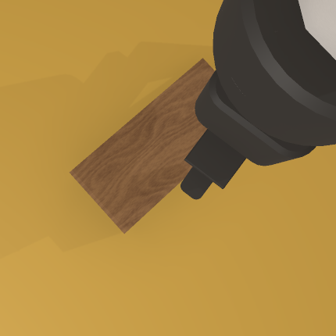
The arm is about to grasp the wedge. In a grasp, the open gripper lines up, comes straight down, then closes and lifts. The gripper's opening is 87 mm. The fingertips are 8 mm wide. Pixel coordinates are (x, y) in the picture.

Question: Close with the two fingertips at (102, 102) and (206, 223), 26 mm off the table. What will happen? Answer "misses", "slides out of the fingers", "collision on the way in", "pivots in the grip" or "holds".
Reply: misses
